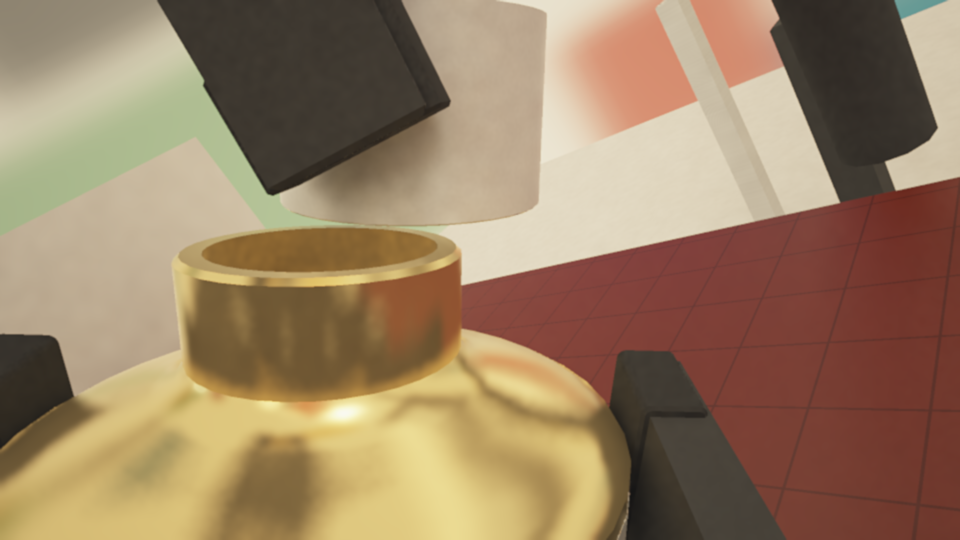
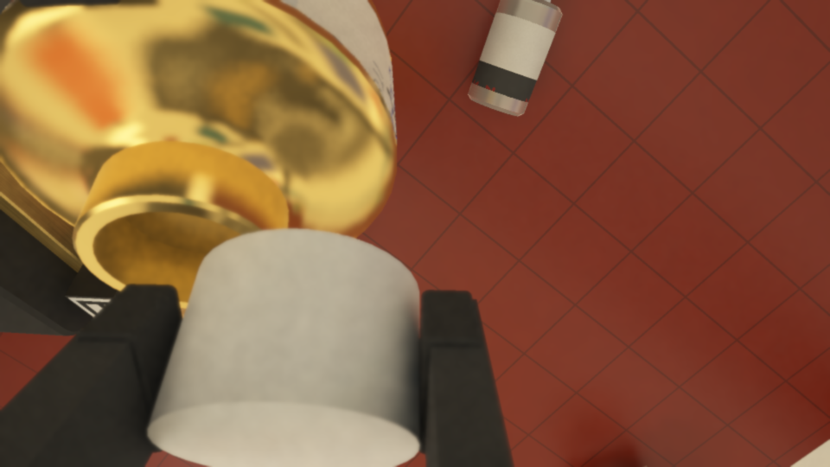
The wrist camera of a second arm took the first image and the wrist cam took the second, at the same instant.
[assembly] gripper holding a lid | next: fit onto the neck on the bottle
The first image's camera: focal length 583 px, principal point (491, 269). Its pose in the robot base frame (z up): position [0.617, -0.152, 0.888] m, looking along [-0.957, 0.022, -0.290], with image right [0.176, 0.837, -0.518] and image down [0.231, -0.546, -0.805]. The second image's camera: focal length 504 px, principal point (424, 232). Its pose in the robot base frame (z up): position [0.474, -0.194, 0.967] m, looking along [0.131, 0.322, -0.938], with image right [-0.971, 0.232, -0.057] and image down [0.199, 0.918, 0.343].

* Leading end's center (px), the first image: (413, 197)
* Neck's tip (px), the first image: (325, 245)
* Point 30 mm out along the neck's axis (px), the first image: (314, 12)
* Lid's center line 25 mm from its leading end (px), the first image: (410, 46)
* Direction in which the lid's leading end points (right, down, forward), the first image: [-0.02, 0.95, 0.30]
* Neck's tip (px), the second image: (183, 262)
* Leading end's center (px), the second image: (312, 293)
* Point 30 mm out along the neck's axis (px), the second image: (142, 417)
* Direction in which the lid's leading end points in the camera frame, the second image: [-0.01, -0.79, 0.61]
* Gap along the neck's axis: 0.0041 m
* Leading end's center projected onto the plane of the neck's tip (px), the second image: (313, 277)
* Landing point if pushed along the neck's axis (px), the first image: (413, 221)
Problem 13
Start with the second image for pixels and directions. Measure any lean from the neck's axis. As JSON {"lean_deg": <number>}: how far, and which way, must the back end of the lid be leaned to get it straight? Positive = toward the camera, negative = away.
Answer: {"lean_deg": 1.7}
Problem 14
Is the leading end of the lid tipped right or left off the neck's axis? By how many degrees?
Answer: Right, 3.8°
